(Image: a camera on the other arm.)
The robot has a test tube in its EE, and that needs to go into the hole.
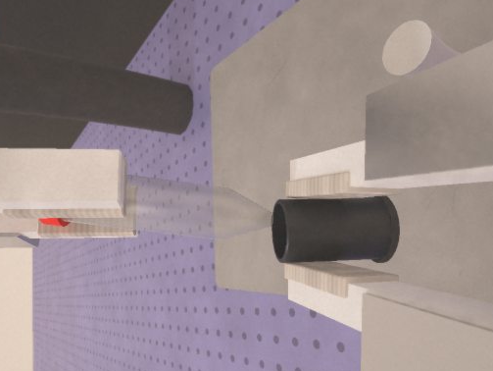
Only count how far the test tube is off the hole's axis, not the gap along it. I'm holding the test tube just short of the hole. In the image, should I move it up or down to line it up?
down

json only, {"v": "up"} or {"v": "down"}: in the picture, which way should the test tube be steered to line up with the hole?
{"v": "down"}

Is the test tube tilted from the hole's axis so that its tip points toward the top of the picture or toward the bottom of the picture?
down

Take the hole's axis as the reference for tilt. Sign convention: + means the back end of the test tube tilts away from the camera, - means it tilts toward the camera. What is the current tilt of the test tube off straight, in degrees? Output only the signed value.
+3

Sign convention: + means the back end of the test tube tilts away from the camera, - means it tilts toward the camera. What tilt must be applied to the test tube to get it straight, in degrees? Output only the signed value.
-3

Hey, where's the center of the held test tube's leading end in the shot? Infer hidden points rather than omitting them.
(272, 219)

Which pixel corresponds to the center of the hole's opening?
(278, 231)

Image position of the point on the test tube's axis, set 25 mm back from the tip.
(205, 211)

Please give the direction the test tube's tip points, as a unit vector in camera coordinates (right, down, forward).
[0.99, 0.12, 0.06]

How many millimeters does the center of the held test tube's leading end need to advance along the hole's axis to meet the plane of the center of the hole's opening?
2.0 mm

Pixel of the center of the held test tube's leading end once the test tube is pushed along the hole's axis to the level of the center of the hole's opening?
(277, 219)

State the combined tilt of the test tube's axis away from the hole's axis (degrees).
9
